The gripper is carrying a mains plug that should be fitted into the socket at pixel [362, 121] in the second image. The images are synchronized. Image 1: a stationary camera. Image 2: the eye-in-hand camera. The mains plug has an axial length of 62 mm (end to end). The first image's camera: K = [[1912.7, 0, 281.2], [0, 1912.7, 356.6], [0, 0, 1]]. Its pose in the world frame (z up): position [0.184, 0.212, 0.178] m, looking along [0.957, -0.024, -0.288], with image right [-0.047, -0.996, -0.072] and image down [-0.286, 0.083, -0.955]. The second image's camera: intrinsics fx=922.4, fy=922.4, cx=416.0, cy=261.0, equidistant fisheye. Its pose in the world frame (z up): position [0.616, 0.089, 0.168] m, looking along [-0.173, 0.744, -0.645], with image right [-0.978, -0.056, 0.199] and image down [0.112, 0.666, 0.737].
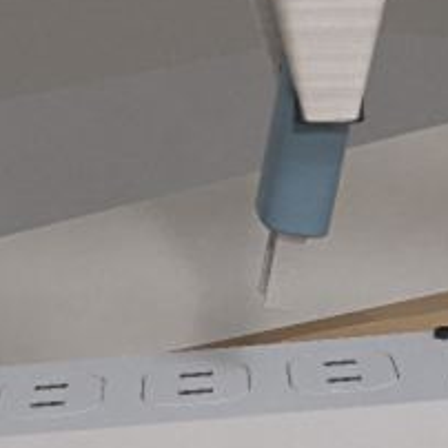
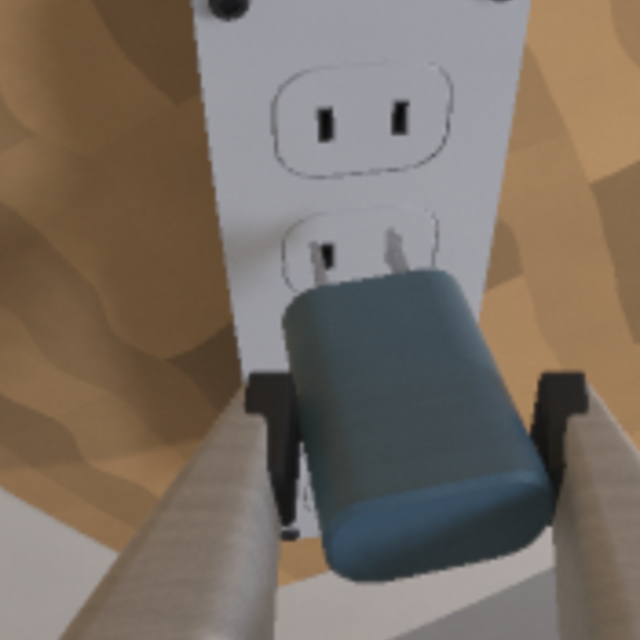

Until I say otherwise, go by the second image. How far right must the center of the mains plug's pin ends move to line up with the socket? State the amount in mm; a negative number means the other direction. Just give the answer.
6.4
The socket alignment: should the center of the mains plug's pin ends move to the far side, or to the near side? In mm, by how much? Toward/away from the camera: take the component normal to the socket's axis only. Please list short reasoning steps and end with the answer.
The second image: tip at (352, 250), socket at (362, 121)
The first image: tip at (274, 302), socket at (341, 371)
Let g be the gap along the axis, d the offset away from the second image's camera, and s the offset to the right in the second image
s ≈ -6.4 mm
In the second image it looks 20.3 mm out along the axis: 0.65 g + 0.76 d + 0.02 s = 20.3
In the first image it looks 16.4 mm out along the axis: 0.95 g - 0.07 d - 0.29 s = 16.4
Solving: g = 16.3 mm, d = 13.0 mm
So: near side, 13.0 mm
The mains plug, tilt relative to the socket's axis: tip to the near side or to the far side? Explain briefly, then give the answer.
If it were straight, the mains plug would be seen about 48° from end-on
It's seen about 33° from end-on
Its tail end leans 48 - 33 = 15° to the near side, so its tip points to the far side
So: far side
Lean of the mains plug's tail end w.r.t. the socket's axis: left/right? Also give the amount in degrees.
right, 3°
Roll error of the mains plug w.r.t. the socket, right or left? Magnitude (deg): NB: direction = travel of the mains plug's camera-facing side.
left, 3°
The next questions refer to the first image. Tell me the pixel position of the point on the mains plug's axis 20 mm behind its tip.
(291, 217)
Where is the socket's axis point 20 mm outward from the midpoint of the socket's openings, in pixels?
(336, 285)
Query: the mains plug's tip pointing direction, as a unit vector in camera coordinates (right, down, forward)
[-0.19, 0.94, 0.28]
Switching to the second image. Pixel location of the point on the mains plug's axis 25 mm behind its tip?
(381, 341)
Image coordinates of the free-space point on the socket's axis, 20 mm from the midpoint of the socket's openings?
(383, 203)
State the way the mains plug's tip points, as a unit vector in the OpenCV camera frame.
[-0.22, -0.54, 0.82]
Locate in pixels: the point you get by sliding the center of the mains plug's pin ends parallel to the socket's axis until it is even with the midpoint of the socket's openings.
(339, 184)
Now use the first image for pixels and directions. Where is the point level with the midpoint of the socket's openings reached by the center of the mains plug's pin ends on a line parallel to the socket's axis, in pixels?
(279, 370)
